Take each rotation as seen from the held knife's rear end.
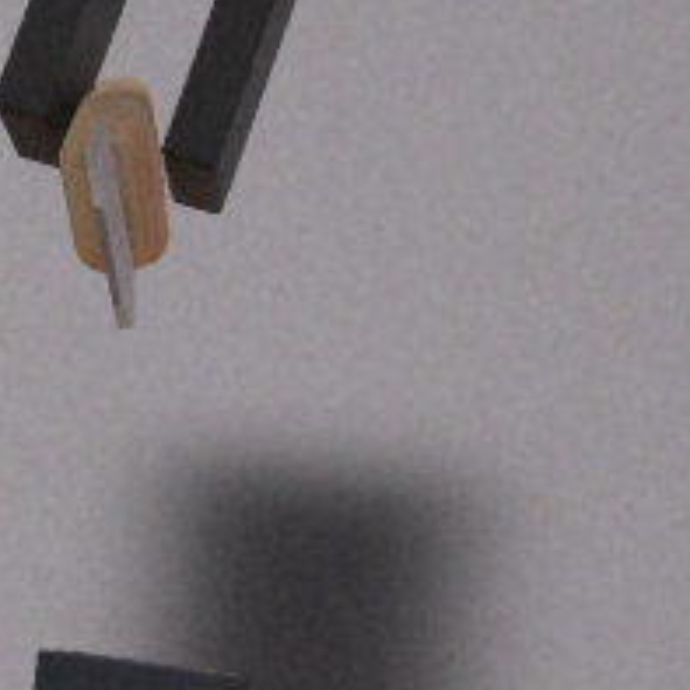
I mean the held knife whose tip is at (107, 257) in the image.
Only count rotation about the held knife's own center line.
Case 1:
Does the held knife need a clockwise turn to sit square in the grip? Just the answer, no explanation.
no
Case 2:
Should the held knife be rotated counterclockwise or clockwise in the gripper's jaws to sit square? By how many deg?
counterclockwise, 25°
